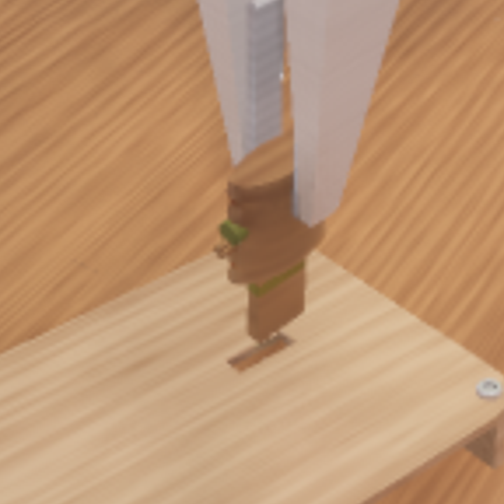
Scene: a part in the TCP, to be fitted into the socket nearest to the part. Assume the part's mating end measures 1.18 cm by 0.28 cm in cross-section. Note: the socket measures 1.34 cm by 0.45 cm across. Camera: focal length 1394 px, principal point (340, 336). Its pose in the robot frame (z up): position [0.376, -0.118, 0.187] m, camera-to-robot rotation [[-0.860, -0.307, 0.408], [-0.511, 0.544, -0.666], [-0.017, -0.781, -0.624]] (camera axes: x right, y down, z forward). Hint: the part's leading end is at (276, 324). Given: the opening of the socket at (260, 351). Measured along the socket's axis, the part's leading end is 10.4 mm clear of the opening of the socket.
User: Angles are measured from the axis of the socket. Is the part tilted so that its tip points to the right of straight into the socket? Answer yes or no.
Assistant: no

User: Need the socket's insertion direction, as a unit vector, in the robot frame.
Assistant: [0.00, 0.00, -1.00]

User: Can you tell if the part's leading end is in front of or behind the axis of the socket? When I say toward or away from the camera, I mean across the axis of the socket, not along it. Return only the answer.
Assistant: in front

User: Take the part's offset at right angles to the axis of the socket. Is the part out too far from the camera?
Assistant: No

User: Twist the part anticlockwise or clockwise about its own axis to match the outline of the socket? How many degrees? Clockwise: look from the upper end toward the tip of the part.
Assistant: clockwise, 5°

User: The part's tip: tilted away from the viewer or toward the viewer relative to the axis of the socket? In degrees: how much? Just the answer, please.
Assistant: away, 9°

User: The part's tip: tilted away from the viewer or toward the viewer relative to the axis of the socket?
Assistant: away

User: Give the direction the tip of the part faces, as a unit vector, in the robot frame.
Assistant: [0.13, -0.09, -0.99]

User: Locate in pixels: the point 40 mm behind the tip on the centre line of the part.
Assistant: (280, 156)

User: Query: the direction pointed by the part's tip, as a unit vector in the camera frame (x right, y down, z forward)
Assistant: [-0.05, 0.68, 0.73]

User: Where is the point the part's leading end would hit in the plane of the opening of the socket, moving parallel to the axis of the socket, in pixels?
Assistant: (278, 368)
